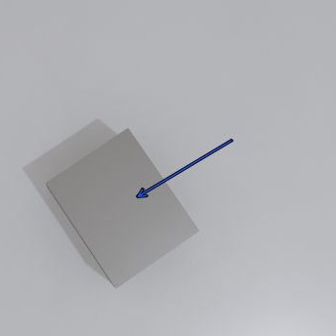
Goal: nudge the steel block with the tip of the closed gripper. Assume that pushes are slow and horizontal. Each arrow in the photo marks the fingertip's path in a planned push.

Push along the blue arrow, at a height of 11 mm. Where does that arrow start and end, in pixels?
From (231, 140) to (138, 196)

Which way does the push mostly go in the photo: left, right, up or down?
left

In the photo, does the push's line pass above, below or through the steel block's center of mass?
Through it

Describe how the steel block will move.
It slides along with almost no turn.
